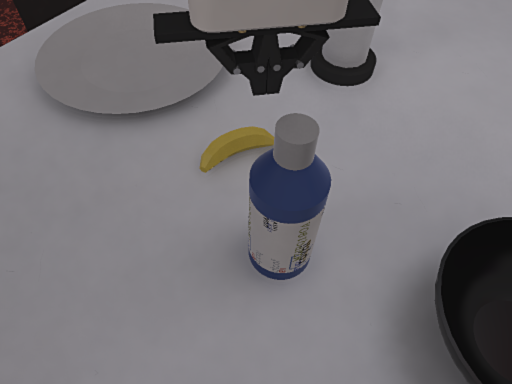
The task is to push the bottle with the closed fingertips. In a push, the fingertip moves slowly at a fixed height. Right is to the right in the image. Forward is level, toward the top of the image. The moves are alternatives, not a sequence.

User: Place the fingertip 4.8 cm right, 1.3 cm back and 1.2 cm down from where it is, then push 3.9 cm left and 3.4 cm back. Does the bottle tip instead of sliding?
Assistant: Yes.

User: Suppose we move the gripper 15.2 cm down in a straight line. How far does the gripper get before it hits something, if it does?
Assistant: About 9.5 cm
